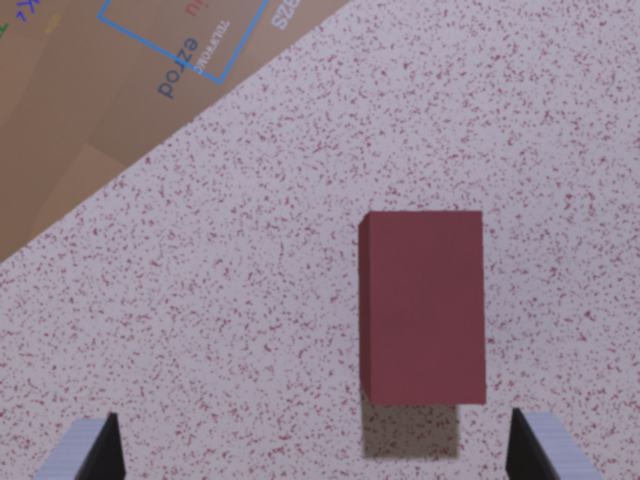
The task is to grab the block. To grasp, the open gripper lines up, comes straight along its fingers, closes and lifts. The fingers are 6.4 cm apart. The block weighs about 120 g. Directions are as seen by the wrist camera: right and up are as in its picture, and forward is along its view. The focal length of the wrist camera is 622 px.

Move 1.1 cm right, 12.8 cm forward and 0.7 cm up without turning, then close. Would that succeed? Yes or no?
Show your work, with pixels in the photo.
Open fingertips: (261, 310) and (433, 308)
Their height above the table: 3.1 cm
Way in: a finger hits the block at (450, 364).
Answer: No
